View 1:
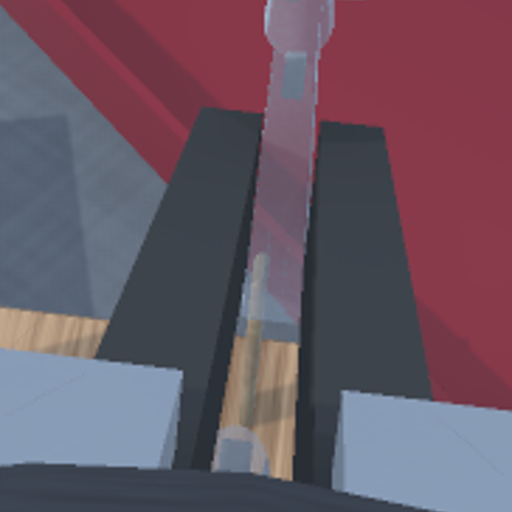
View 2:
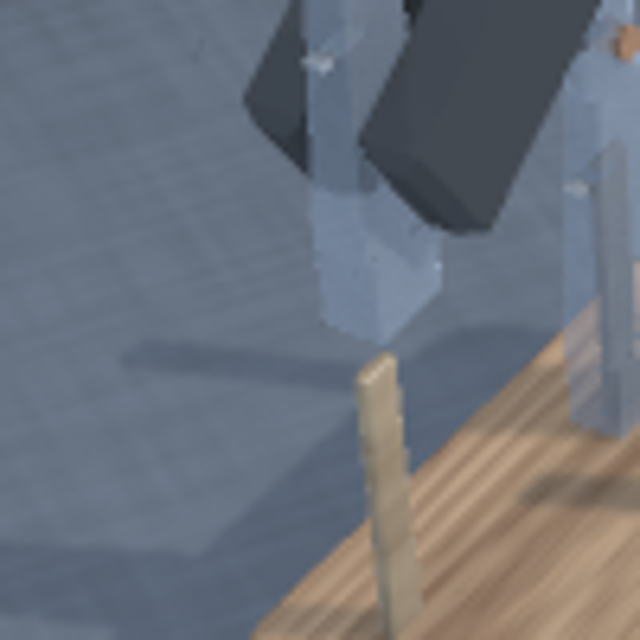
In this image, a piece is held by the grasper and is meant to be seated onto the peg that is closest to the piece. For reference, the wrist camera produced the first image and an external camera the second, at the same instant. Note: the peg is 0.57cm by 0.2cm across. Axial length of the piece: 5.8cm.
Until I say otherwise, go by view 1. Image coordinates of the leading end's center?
[274, 287]

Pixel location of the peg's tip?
[260, 268]

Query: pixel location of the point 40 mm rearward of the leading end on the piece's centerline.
[295, 53]

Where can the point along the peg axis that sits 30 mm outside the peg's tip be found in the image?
[277, 107]

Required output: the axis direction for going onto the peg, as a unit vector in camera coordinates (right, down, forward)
[-0.04, 0.70, 0.72]

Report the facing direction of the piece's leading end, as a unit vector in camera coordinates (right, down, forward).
[-0.03, 0.71, 0.71]

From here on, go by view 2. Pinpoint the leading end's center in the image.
[384, 307]

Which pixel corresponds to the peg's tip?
[374, 364]

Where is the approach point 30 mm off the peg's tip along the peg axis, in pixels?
[346, 116]

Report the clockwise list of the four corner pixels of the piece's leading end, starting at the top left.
[322, 325], [385, 268], [444, 289], [382, 348]

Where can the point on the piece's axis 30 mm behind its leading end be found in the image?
[358, 61]

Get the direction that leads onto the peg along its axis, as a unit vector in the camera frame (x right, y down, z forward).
[0.00, 0.78, 0.63]

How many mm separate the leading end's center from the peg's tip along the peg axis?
3.1 mm

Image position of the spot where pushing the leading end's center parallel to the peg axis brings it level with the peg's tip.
[386, 332]

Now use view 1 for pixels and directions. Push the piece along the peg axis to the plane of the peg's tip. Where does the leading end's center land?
[272, 301]

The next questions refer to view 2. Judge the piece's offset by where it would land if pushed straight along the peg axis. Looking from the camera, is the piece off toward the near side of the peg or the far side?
Far side

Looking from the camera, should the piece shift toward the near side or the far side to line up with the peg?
Near side

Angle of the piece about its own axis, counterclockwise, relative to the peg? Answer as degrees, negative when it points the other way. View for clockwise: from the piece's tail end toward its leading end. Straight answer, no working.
0

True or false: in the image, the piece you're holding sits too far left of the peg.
False

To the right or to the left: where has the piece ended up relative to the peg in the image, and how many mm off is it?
To the right, 1.6 mm

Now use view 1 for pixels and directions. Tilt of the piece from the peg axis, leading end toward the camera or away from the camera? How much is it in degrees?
toward, 1°

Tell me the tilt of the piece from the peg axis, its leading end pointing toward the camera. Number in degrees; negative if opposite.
+1
